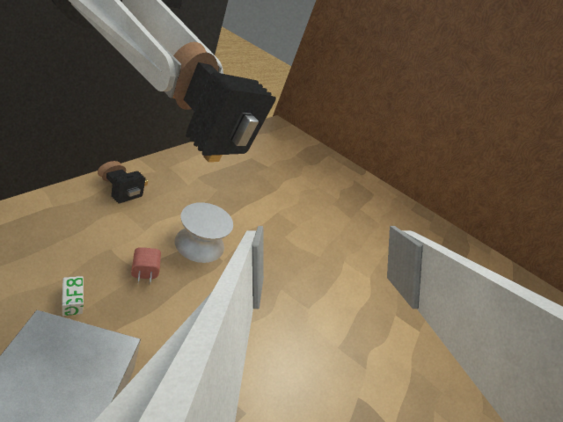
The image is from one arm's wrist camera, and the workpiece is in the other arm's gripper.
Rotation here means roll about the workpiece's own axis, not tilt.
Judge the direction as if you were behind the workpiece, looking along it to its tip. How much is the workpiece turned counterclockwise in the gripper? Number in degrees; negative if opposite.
7
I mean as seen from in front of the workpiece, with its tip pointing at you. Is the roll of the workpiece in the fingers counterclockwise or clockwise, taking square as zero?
Clockwise
